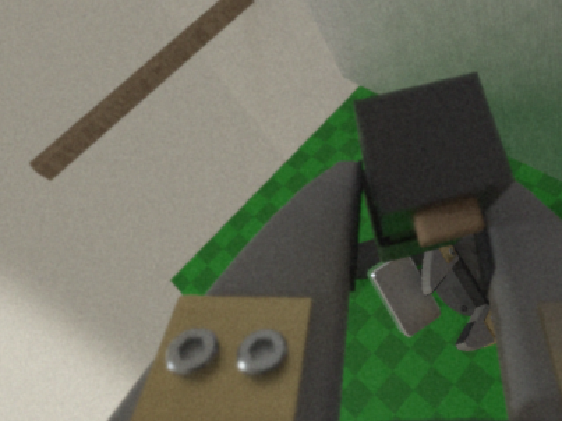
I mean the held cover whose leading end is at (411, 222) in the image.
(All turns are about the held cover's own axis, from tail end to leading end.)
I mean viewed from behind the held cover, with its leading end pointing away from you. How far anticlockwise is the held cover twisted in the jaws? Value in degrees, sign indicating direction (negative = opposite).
16

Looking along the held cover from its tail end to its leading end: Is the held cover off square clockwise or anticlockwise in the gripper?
anticlockwise

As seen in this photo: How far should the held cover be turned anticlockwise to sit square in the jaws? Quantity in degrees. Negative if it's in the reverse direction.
-16

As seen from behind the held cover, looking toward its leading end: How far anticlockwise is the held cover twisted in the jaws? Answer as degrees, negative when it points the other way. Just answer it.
16
